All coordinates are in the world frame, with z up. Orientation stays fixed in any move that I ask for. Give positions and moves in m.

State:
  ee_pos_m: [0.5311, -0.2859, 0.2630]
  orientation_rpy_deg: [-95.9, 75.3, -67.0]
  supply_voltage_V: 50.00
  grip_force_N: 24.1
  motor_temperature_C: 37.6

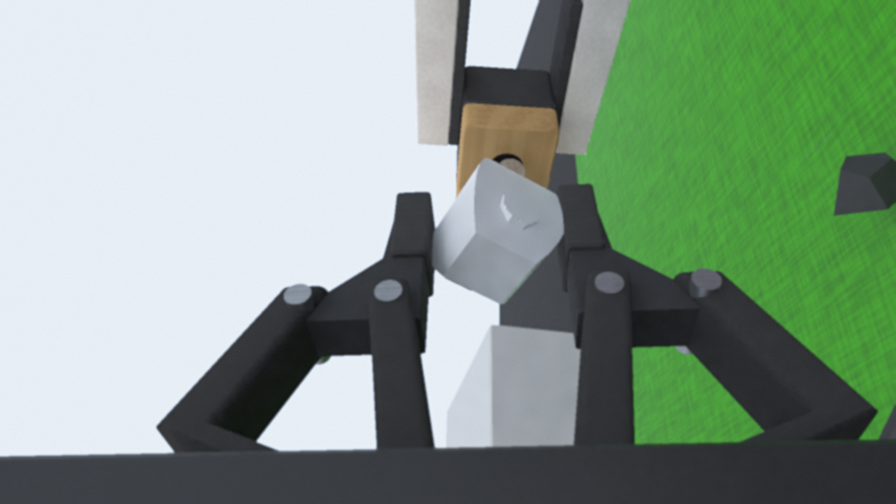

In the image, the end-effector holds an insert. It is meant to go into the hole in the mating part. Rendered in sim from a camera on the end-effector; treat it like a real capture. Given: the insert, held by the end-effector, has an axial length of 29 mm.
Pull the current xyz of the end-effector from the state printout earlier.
[0.5311, -0.2859, 0.2630]
